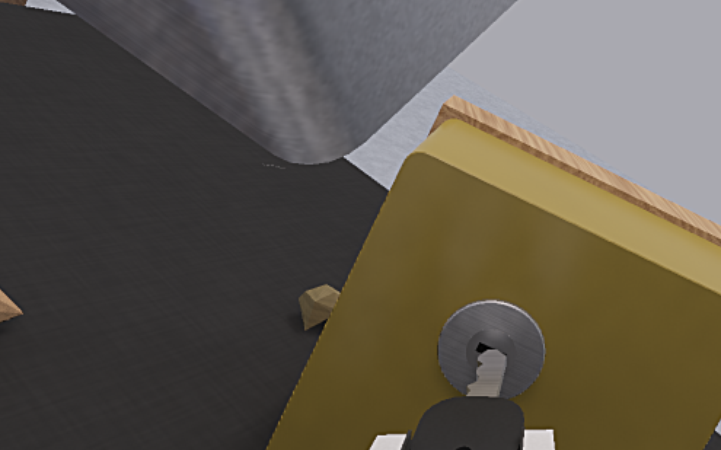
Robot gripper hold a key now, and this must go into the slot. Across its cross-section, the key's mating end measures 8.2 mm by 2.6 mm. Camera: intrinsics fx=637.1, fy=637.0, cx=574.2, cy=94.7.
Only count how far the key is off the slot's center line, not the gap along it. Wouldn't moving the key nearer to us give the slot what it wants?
No

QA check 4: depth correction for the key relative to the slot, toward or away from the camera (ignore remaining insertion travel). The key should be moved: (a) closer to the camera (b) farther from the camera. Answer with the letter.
b

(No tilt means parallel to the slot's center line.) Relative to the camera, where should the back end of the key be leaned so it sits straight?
Toward the camera

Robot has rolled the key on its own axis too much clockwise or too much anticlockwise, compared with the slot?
anticlockwise

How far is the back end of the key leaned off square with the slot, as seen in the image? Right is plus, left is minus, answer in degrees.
-2°

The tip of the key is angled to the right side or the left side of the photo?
It is angled to the right side.

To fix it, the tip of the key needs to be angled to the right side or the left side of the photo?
It needs to be angled to the left side.
